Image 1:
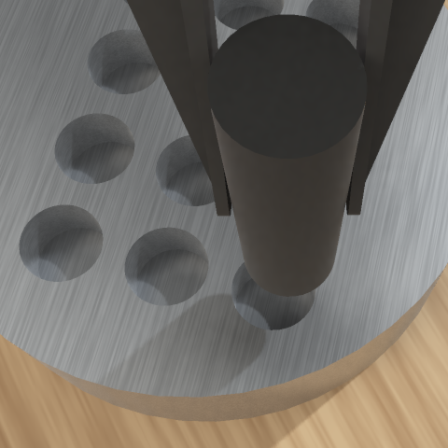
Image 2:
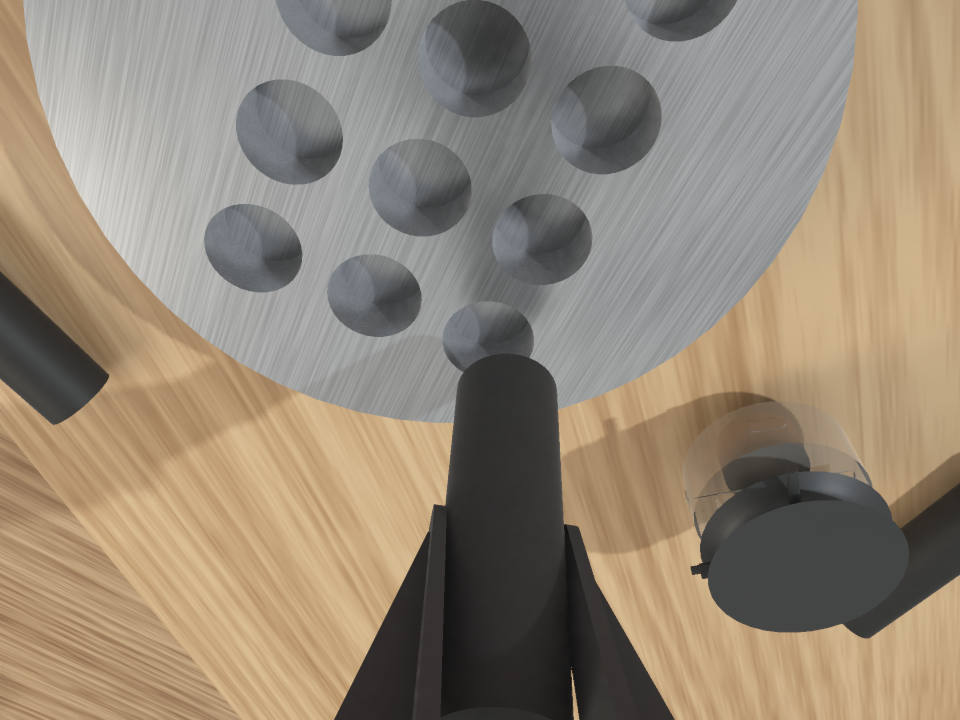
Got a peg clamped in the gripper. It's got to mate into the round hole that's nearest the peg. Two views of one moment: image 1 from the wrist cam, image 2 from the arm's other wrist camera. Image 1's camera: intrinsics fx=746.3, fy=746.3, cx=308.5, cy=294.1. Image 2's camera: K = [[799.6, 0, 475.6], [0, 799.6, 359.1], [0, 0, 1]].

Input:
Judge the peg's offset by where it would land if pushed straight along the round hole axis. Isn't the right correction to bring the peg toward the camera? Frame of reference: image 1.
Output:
Yes

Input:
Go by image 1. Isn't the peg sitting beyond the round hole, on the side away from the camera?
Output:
Yes

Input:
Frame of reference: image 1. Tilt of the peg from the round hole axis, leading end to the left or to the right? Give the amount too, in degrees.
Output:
0 degrees

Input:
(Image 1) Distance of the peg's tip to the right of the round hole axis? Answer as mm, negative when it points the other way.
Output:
4.8

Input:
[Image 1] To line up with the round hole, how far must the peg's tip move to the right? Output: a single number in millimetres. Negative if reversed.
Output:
-4.8

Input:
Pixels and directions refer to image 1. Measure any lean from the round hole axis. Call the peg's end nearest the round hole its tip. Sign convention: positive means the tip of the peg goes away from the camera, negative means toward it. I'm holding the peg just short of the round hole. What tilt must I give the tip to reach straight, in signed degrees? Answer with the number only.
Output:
-4

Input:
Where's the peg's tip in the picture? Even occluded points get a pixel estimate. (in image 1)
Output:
[289, 251]

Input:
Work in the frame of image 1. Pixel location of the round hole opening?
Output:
[273, 289]

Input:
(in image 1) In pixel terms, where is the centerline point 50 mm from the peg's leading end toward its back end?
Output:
[288, 176]

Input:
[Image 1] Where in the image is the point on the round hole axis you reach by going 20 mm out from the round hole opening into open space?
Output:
[271, 265]

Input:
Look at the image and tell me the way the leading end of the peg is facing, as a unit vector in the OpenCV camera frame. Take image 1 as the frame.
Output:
[-0.02, 0.24, 0.97]

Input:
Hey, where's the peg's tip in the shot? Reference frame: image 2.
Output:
[506, 393]

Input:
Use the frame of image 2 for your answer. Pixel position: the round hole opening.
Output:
[488, 341]

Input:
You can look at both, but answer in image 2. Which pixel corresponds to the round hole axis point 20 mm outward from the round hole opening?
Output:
[486, 385]

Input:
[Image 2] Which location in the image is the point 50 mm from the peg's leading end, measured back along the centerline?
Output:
[502, 563]

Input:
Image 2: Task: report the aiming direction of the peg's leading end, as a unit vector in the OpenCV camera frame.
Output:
[0.05, -0.62, 0.79]

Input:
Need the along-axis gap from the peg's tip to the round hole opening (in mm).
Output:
24.8 mm

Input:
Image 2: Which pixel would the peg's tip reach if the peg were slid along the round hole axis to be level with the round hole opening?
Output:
[506, 337]

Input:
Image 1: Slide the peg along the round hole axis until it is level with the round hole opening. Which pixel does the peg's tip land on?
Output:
[289, 282]
